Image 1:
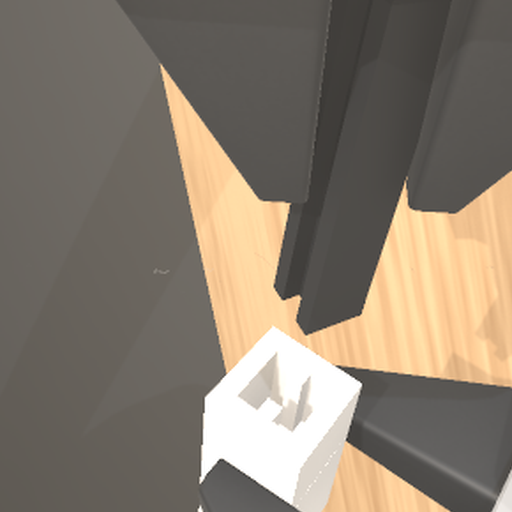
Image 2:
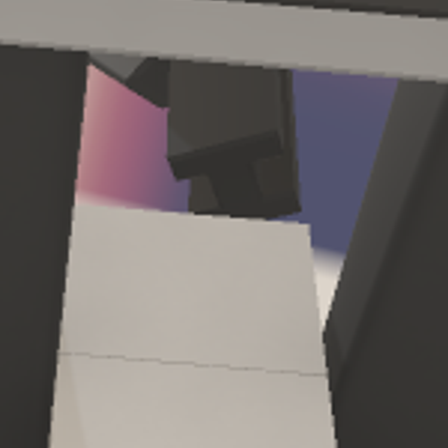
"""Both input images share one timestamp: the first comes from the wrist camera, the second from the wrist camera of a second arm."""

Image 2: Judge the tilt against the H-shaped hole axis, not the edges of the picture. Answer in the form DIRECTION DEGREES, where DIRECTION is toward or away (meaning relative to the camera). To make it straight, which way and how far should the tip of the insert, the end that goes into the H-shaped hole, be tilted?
toward 1.6

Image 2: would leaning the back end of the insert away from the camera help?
yes

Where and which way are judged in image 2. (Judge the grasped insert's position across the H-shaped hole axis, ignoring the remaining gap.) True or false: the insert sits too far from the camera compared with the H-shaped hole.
True

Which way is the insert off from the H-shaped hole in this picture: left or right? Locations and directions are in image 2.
right

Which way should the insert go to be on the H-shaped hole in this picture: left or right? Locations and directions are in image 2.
left

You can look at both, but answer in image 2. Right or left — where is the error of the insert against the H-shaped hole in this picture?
Right

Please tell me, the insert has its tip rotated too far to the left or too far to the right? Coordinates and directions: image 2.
Too far to the left.

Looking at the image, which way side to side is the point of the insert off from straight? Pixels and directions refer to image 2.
Left
